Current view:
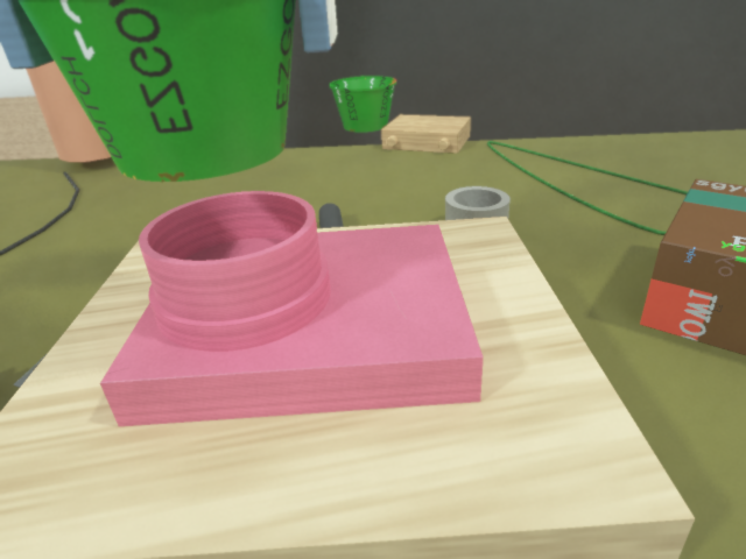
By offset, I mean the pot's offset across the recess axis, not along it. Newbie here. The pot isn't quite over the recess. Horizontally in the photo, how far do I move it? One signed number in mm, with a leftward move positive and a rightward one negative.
-2.5 mm

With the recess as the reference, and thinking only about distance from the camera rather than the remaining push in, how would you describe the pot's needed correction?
Further from the camera
